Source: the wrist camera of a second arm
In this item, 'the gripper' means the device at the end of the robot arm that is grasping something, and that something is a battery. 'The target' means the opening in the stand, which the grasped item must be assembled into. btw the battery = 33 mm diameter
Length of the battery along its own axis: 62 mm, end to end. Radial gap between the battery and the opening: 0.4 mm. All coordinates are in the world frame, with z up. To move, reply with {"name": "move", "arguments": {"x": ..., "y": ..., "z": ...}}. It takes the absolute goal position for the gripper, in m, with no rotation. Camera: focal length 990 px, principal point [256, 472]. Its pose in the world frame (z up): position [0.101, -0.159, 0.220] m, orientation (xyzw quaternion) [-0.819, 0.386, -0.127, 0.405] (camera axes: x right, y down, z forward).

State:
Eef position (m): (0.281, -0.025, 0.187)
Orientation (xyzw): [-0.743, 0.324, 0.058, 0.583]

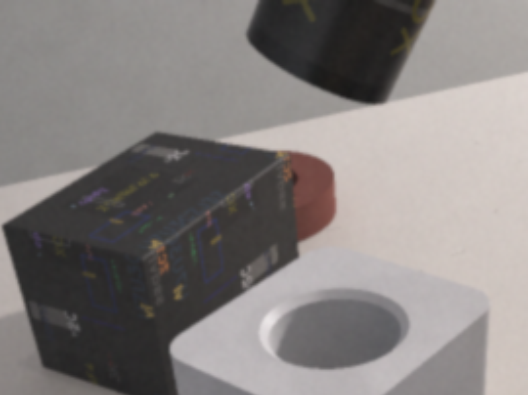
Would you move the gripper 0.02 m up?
{"name": "move", "arguments": {"x": 0.281, "y": -0.025, "z": 0.207}}

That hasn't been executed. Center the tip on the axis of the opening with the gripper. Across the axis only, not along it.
{"name": "move", "arguments": {"x": 0.281, "y": -0.025, "z": 0.187}}

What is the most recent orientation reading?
[-0.743, 0.324, 0.058, 0.583]
